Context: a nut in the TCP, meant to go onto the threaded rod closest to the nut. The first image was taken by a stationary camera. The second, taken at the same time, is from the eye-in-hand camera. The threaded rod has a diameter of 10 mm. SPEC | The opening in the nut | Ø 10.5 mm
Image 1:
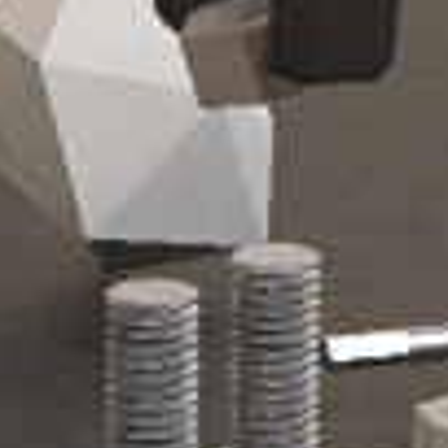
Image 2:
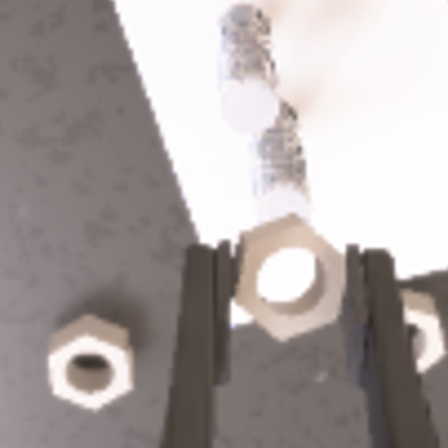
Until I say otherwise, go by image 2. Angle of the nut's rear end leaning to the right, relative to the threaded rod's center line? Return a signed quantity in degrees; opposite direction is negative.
+8.9

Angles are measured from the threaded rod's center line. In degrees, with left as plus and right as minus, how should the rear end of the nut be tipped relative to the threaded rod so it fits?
+8.9°

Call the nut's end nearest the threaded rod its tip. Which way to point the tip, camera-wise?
Toward the camera.

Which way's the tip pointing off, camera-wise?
Away from the camera.

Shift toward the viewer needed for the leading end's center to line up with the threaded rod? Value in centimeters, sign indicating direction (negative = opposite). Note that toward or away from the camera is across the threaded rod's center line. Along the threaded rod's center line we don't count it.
-0.06

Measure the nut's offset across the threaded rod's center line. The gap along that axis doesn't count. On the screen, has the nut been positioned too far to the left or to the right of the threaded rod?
It has been positioned too far to the left.

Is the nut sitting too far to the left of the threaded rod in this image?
Yes
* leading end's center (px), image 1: (279, 79)
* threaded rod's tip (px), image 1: (274, 254)
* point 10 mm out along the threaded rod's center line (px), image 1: (275, 166)
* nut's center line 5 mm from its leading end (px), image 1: (265, 37)
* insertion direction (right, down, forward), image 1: [-0.04, 0.98, 0.22]
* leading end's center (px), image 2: (282, 268)
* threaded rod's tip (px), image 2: (283, 212)
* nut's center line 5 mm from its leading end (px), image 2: (288, 276)
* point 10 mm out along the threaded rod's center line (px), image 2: (287, 240)
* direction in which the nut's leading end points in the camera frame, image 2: [-0.15, -0.25, 0.96]
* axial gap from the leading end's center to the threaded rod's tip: 2.01 cm
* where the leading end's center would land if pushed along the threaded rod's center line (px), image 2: (275, 209)
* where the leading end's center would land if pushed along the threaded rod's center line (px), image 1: (278, 257)

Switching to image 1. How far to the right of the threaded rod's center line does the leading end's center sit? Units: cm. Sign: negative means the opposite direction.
+0.04
